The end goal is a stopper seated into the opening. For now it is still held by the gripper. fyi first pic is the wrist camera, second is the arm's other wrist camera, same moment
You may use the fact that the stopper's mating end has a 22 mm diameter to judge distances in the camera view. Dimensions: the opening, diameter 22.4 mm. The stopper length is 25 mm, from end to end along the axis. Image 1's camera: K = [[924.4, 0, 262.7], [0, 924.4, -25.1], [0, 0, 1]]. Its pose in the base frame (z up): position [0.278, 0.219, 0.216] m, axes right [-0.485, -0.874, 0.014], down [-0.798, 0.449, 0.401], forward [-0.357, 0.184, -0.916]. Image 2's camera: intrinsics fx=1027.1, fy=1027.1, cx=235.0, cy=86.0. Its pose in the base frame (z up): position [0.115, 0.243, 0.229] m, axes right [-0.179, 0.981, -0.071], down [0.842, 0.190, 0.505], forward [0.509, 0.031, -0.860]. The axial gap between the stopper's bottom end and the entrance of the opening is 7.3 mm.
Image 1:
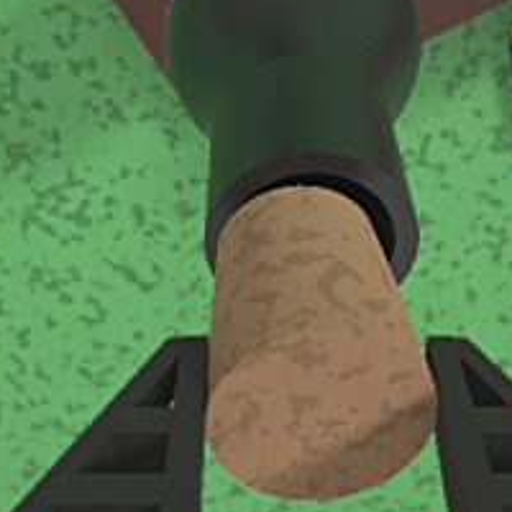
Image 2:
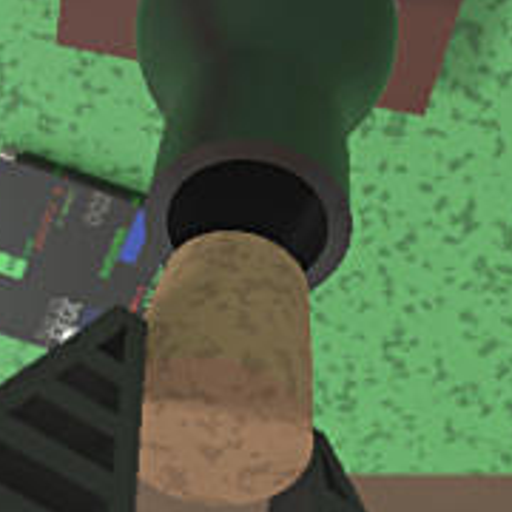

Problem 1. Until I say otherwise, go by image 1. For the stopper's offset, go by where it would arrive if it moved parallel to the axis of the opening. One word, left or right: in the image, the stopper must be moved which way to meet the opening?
right
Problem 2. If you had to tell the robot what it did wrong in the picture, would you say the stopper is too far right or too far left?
I'd say it's too far left.
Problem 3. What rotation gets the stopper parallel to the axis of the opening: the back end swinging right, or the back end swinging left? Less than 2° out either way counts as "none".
left
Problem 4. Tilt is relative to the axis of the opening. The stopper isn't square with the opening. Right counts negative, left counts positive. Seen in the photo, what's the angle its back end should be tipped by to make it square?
3°
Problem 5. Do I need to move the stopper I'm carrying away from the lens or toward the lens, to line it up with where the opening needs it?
I need to move it away from the lens.
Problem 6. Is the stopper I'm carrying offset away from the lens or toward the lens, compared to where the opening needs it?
It's offset toward the lens.
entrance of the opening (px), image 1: (311, 242)
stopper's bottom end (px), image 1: (296, 251)
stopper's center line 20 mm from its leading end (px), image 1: (316, 381)
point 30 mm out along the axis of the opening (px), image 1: (329, 435)
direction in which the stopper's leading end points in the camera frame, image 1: [-0.07, -0.40, 0.91]
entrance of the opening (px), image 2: (247, 226)
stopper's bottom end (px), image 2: (235, 291)
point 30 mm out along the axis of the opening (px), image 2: (230, 393)
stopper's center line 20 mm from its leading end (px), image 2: (215, 402)
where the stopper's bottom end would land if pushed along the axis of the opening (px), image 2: (238, 255)
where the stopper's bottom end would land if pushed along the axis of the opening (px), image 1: (294, 214)
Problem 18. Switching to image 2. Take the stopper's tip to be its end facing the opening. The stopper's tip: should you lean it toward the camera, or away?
toward
